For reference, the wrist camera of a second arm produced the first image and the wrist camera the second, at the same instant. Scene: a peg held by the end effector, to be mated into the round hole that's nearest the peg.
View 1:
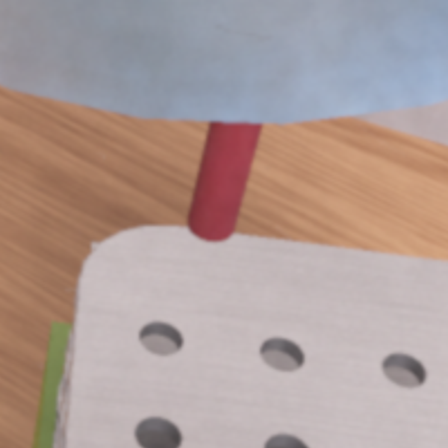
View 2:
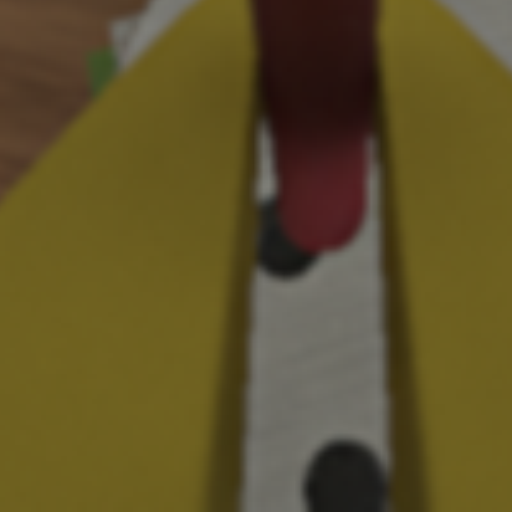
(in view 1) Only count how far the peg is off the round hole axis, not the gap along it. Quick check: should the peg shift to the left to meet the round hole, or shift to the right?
It should shift to the left.

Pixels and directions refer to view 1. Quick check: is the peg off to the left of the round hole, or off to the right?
It's off to the right.

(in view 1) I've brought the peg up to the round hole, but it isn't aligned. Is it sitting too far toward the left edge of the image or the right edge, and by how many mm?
The right edge, 3 mm

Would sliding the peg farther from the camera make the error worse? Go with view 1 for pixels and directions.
No

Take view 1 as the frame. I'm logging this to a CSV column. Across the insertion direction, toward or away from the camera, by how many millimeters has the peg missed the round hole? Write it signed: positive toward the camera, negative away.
3

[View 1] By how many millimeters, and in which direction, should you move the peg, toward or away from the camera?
3 mm away from the camera
